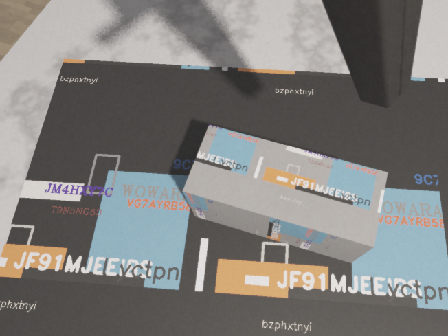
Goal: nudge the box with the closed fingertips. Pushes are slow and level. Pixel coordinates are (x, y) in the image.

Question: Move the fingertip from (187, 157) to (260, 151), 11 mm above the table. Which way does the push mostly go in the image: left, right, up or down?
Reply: right

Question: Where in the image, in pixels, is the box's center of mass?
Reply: (282, 196)

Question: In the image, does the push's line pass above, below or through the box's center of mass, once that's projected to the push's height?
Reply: Above it

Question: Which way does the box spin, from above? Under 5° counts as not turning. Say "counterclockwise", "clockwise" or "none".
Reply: clockwise
